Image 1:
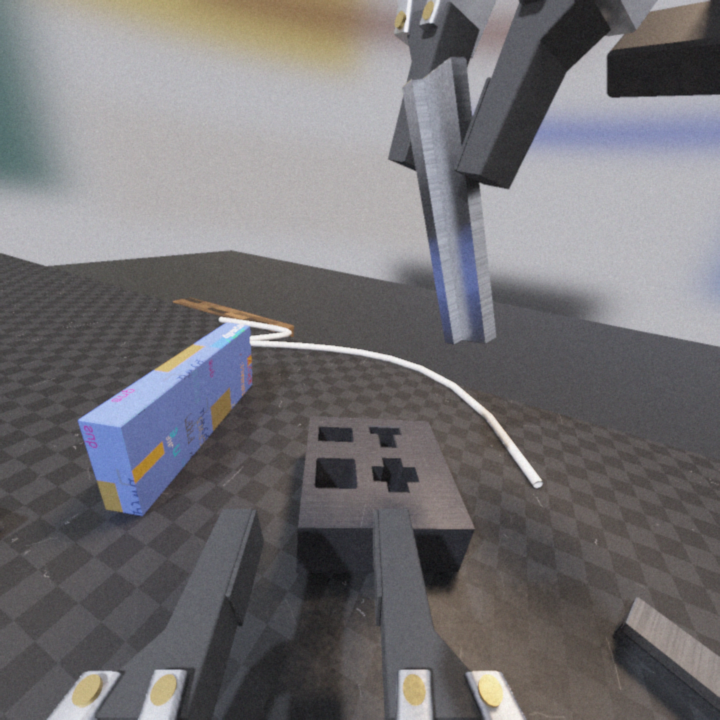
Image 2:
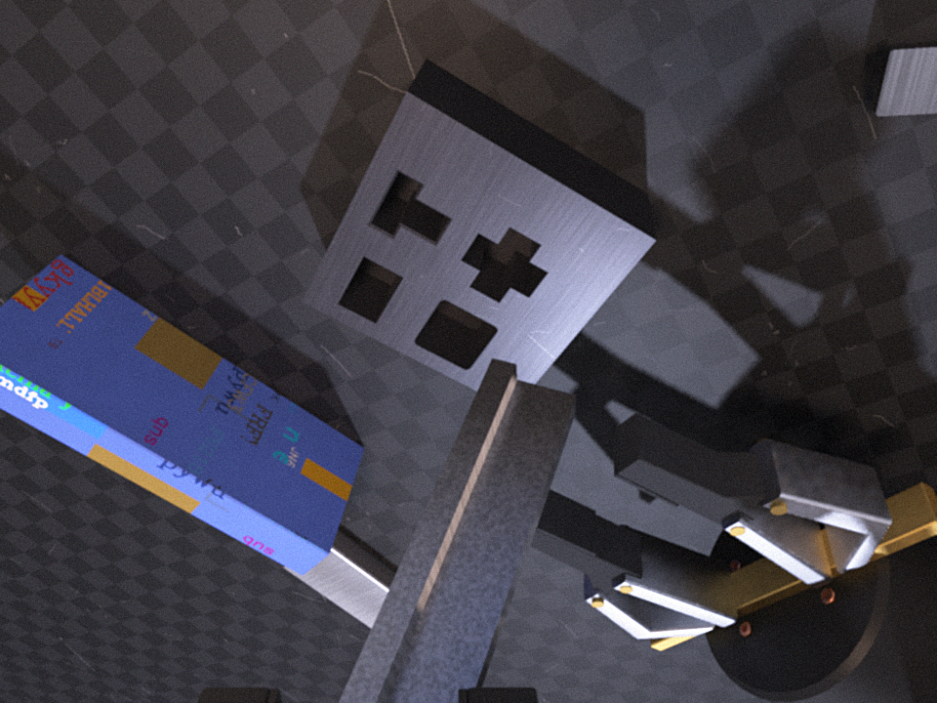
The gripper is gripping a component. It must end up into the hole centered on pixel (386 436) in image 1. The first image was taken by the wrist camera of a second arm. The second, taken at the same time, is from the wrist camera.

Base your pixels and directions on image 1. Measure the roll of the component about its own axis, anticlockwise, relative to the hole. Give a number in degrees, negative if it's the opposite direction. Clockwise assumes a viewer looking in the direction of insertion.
30

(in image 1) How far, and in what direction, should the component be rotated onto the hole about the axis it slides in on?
30 degrees clockwise

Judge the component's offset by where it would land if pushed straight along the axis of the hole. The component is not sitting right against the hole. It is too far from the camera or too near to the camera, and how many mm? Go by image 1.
Too near to the camera, by 22.4 mm.

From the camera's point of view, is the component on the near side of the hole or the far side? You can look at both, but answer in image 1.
The near side.

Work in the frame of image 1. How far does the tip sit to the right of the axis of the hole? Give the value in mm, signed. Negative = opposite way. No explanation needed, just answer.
30.8

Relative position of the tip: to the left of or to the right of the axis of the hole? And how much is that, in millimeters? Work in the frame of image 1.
30.8 mm right
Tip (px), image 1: (473, 338)
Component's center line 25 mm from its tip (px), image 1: (465, 279)
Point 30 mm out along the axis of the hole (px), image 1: (394, 393)
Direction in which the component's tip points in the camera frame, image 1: [0.25, 0.90, 0.36]
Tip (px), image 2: (534, 392)
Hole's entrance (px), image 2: (413, 215)
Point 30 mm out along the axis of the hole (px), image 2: (391, 269)
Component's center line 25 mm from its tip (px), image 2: (491, 505)
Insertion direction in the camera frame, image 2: [0.12, -0.60, 0.79]
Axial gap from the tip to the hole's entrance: 76.9 mm
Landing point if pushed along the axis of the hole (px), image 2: (548, 213)
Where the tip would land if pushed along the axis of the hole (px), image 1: (435, 477)

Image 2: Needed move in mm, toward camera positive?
-10.6 mm

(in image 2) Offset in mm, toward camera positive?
10.6 mm
